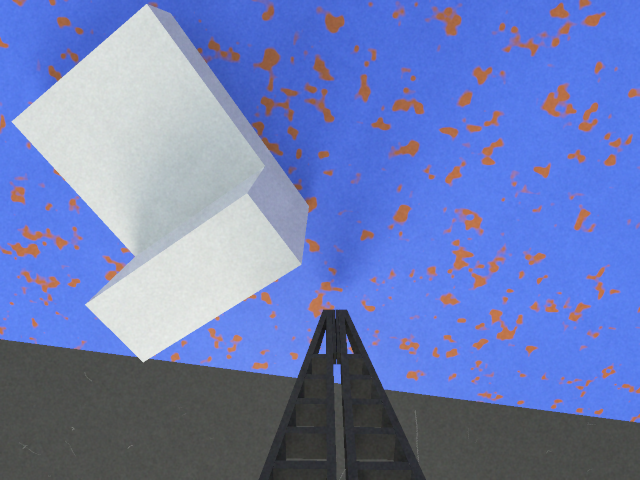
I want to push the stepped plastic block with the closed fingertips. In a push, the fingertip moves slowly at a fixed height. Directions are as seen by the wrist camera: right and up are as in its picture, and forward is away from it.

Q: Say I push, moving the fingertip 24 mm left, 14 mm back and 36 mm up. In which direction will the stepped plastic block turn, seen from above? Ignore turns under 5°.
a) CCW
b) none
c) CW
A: a
